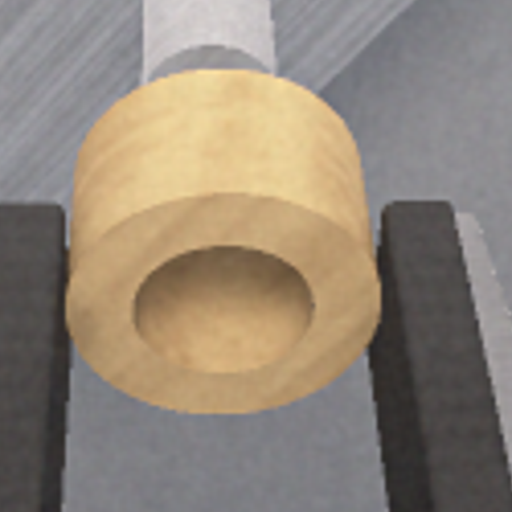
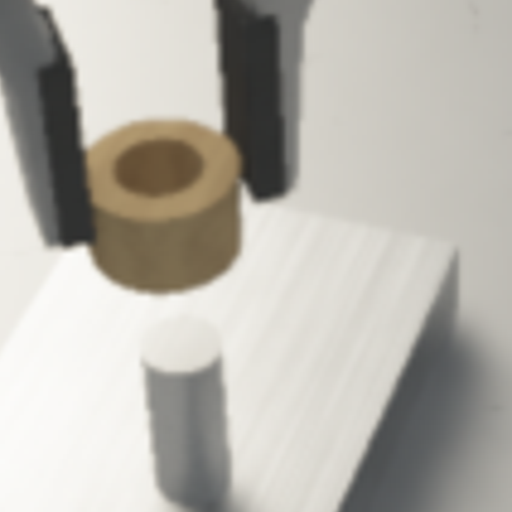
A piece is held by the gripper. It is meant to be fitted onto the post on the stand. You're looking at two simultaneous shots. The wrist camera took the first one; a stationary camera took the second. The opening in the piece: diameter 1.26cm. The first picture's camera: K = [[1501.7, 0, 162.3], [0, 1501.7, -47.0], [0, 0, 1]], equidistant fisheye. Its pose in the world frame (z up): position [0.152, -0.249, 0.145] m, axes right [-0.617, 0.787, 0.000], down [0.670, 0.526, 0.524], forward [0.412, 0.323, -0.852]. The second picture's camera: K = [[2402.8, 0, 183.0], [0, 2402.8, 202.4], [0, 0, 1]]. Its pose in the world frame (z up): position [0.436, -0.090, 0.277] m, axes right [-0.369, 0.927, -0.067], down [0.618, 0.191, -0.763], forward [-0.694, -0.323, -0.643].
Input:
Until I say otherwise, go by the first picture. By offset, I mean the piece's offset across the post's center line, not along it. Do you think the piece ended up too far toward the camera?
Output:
Yes
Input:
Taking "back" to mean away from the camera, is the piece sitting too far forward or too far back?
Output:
too far forward
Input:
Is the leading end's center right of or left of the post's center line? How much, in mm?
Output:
0.3 mm right
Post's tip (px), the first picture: [210, 101]
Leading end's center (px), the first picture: [217, 182]
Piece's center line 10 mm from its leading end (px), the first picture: [221, 272]
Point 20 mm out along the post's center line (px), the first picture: [217, 260]
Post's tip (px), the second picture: [180, 343]
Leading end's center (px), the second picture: [165, 244]
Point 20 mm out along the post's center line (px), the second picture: [170, 237]
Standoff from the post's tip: 15.4 mm
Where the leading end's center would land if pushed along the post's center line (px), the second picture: [173, 325]
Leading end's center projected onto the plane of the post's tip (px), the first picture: [212, 64]
